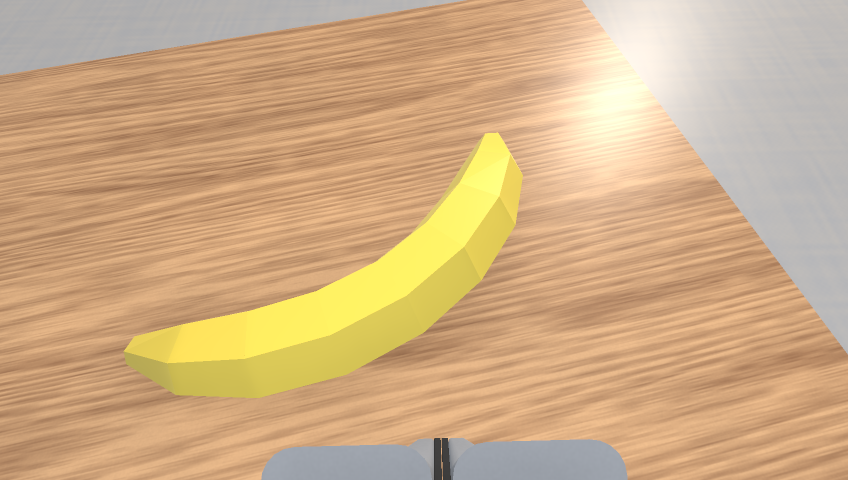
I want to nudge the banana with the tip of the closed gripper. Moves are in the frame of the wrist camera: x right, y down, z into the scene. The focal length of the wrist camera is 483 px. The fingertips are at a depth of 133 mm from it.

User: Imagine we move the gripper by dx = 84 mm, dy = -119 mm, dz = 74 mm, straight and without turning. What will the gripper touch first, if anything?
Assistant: Nothing
